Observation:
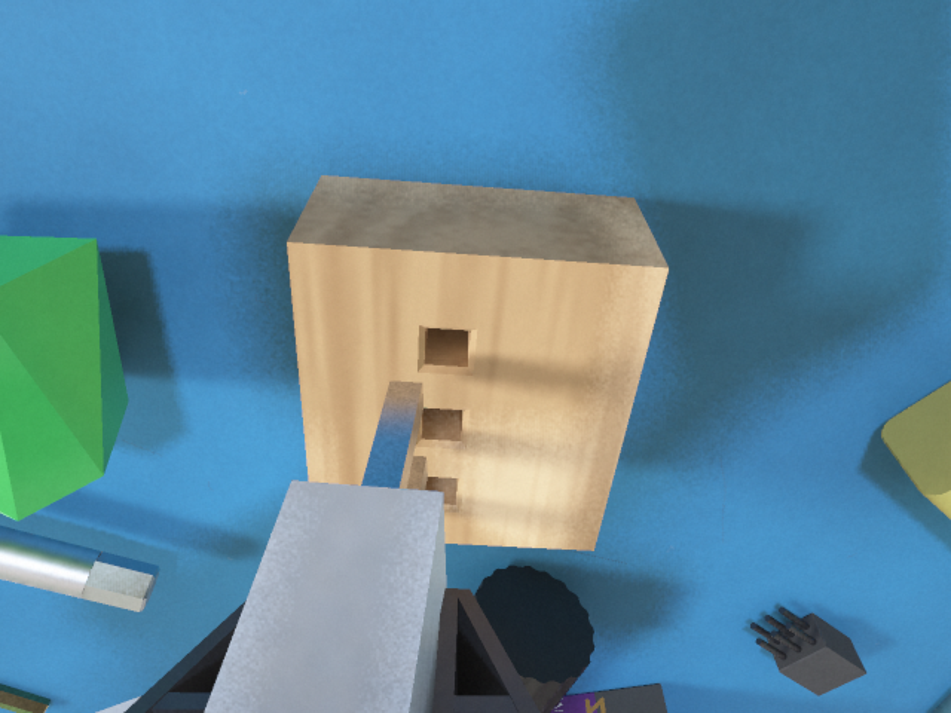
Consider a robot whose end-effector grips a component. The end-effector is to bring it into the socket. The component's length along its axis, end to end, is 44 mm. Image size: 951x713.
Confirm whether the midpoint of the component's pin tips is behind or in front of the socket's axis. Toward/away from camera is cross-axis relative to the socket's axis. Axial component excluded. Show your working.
Leading end at (412, 465), socket at (442, 428)
Gap along the axis ≈ 5.1 mm
Pushed straight in, it lands at (415, 437)
Its miss has a component of 11.0 px away from the viewer
Scale that way ≈ 5.89 px/mm
Offset = 11.0 / 5.89 = 1.9 mm
Answer: Behind
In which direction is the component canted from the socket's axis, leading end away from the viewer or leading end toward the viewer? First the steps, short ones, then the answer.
If it were straight, the component would be seen about 44° from end-on
It's seen about 50° from end-on
Its tail end leans 50 - 44 = 6° away from the viewer, so its leading end points toward the viewer
Answer: Toward
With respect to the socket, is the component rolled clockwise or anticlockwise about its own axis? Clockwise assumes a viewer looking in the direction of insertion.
Anticlockwise
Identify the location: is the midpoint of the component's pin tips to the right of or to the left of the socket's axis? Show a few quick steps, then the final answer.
Leading end at (412, 465), socket at (442, 428)
Gap along the axis ≈ 5.1 mm
Pushed straight in, it lands at (415, 437)
Its miss has a component of 25.6 px to the left
Scale that way ≈ 7.83 px/mm
Offset = 25.6 / 7.83 = 3.3 mm
Answer: Left
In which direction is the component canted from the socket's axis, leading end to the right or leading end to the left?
Right
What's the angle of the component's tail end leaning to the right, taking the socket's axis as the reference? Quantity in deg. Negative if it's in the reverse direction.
-4
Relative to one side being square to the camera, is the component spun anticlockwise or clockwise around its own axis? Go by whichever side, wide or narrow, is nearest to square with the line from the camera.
Anticlockwise
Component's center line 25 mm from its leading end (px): (370, 666)
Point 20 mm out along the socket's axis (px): (434, 556)
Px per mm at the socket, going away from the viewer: 6.0
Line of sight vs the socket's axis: 41°
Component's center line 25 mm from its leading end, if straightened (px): (392, 655)
